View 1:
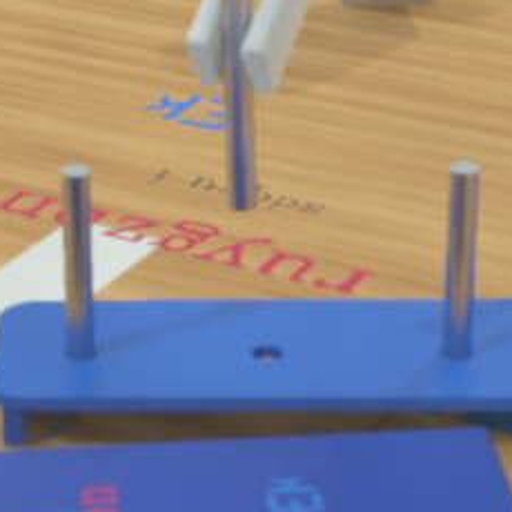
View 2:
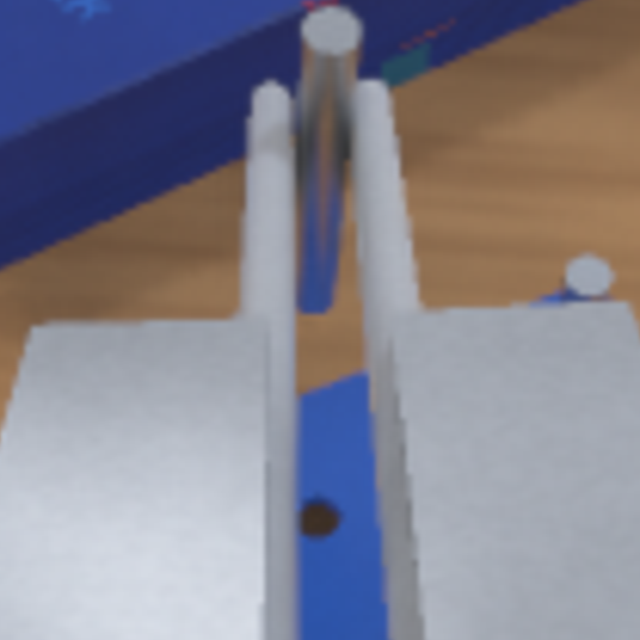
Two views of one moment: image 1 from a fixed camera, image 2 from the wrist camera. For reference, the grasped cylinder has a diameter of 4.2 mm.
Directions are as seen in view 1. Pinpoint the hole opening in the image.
(267, 353)

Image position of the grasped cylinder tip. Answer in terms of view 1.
(242, 205)

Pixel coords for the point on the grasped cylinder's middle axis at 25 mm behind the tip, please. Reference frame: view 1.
(236, 28)

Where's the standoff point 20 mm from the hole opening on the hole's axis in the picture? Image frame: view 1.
(268, 225)

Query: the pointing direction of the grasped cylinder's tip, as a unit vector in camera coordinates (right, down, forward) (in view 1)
[0.07, 0.92, 0.39]

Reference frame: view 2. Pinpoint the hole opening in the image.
(317, 517)

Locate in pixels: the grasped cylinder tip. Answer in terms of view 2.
(312, 294)

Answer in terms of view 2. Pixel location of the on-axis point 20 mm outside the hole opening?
(315, 430)

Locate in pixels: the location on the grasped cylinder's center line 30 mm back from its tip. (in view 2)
(326, 98)

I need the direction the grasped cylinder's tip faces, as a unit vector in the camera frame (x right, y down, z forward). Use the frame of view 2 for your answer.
[-0.06, 0.58, 0.82]

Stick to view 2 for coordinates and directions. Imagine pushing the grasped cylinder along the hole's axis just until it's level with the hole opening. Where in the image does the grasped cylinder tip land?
(315, 428)

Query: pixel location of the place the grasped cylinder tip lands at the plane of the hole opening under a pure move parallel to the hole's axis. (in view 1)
(241, 383)

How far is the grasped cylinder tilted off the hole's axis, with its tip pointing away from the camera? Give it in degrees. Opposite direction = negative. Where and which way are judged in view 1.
-2.0

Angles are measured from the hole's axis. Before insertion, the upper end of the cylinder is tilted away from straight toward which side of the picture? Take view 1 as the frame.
Left

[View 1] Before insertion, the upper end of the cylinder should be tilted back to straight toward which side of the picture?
Right

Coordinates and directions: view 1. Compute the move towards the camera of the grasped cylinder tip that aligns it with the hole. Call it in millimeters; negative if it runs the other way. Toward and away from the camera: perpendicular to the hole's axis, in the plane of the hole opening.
-9

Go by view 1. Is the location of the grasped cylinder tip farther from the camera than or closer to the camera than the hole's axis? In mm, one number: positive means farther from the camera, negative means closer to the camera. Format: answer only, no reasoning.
-9
